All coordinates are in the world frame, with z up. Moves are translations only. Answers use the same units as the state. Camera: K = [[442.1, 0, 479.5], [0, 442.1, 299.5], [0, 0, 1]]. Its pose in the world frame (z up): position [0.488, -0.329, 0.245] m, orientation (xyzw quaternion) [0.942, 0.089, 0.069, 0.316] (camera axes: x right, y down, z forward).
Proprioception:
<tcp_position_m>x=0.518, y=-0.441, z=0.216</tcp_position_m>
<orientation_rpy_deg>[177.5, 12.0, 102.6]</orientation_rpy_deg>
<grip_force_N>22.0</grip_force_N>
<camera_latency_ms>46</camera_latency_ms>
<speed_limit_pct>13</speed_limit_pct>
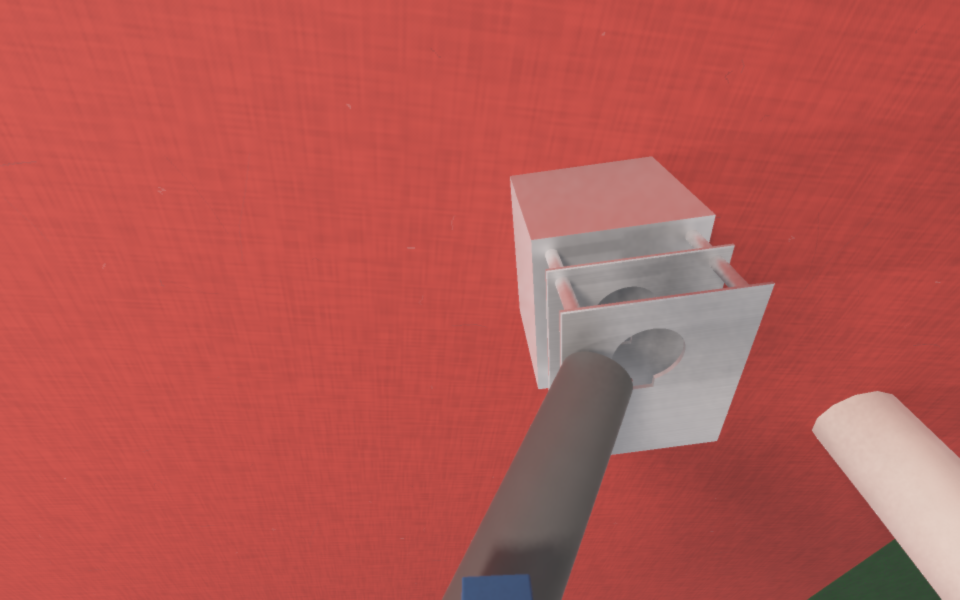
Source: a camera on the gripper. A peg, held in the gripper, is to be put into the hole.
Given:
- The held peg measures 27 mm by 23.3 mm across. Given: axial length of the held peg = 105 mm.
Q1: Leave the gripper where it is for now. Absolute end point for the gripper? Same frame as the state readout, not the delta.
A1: x=0.518, y=-0.441, z=0.216

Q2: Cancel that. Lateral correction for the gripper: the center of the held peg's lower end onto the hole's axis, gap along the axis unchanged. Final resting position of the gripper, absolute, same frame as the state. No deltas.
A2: x=0.536, y=-0.435, z=0.216
